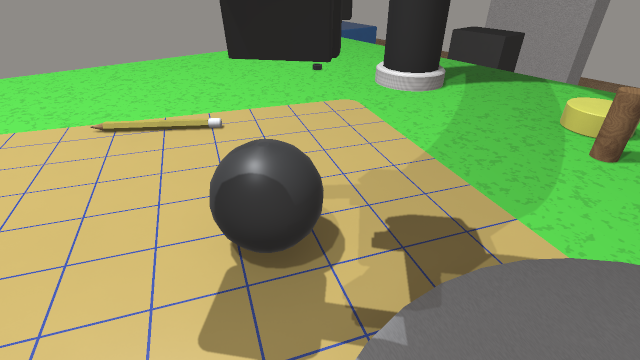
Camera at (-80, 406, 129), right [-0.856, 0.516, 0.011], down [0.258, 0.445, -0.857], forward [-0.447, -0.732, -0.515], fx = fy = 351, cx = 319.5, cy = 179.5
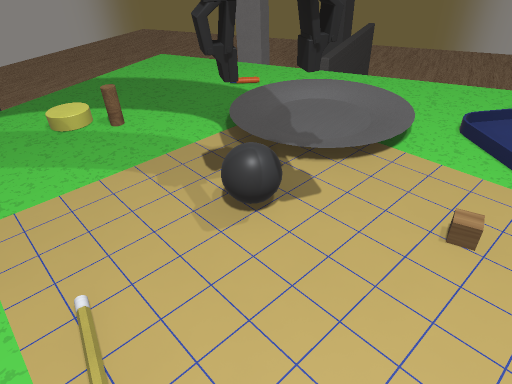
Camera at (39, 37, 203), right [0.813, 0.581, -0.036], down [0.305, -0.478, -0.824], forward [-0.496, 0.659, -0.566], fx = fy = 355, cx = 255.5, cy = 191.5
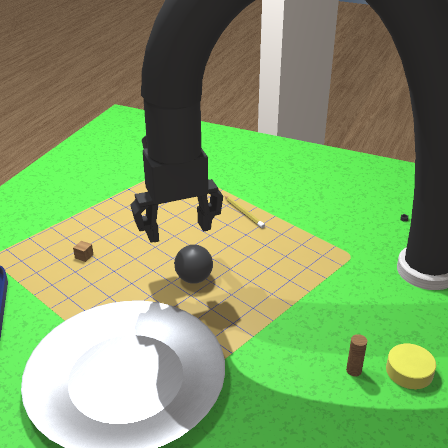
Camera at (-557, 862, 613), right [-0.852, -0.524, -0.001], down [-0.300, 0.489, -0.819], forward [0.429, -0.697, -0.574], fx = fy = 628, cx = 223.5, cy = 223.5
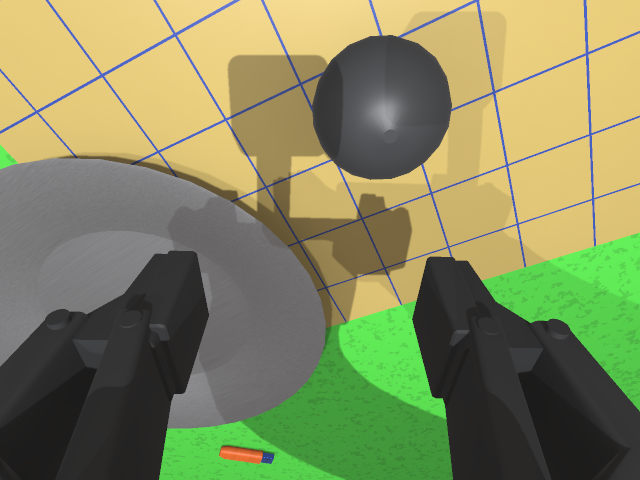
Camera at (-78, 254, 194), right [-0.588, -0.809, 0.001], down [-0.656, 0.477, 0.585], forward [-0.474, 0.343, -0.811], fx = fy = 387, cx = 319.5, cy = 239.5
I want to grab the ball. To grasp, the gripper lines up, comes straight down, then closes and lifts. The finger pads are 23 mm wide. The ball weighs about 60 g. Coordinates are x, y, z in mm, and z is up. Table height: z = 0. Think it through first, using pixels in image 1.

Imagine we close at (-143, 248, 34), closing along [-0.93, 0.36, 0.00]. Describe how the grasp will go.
Open fingertips: (208, 173) and (322, 165)
Their height above the table: 34 mm
Way in: clear.
The fingers overlap it by 22 mm from their tips.
Width at the pads: 54 mm
Once gripped, the pads press on it about 15° from head-on.
Weight: about 60 g
Center of mass: (267, 195), 17 mm horizontally from the middle of where it's gripped
The pads can hold that.
Answer: It's held firmly, and lifts cleanly.
